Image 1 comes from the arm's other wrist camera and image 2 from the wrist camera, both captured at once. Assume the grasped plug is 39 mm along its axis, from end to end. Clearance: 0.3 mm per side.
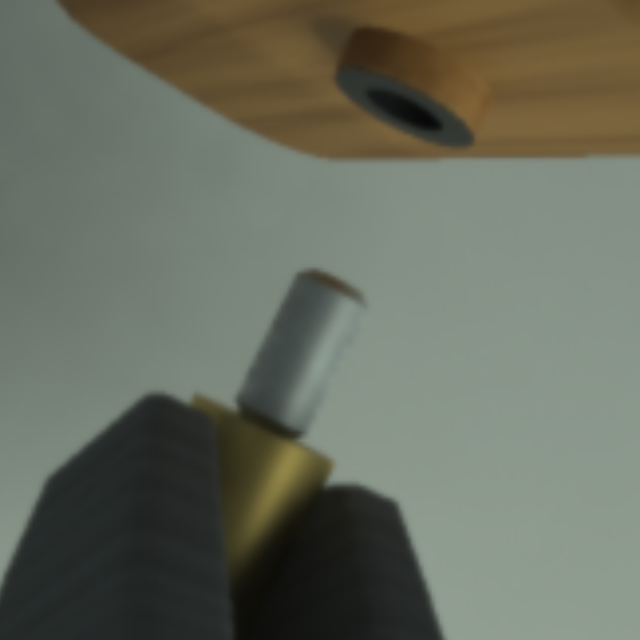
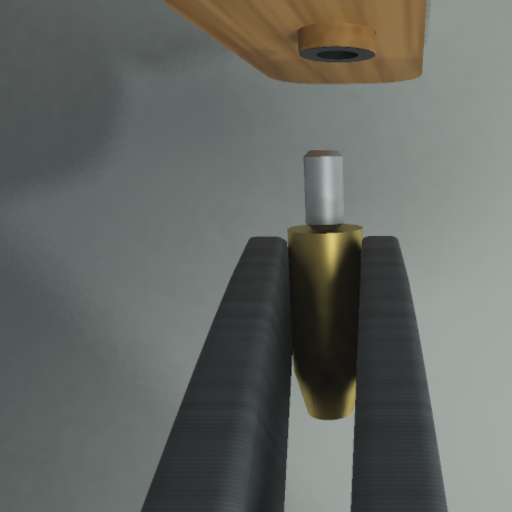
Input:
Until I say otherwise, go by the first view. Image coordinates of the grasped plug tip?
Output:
[337, 281]

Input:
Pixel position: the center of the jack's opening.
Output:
[404, 109]

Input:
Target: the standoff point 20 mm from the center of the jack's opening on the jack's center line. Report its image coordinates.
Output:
[287, 363]

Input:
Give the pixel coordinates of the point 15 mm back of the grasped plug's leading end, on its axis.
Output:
[239, 480]

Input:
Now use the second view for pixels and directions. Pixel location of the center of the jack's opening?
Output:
[337, 54]

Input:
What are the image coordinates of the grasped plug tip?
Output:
[322, 150]

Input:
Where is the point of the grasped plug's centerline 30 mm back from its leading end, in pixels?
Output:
[329, 353]

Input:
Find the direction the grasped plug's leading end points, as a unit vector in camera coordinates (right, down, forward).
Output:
[-0.01, -0.98, -0.20]

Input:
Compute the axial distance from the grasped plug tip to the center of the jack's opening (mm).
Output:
14 mm

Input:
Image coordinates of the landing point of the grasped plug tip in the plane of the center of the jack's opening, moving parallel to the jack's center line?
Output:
[320, 47]

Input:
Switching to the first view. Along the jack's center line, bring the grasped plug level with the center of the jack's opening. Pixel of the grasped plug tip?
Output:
[424, 93]

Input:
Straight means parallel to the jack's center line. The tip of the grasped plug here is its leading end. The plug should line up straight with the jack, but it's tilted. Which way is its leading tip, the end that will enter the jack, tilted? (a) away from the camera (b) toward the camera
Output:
b

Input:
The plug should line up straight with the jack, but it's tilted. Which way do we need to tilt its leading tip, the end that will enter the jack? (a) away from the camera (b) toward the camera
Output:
a

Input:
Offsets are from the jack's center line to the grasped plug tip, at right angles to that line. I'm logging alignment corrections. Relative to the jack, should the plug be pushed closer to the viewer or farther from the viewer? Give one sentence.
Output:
It should be pushed farther from the viewer.

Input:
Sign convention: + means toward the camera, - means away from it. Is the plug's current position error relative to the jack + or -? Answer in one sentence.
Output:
The error is +.
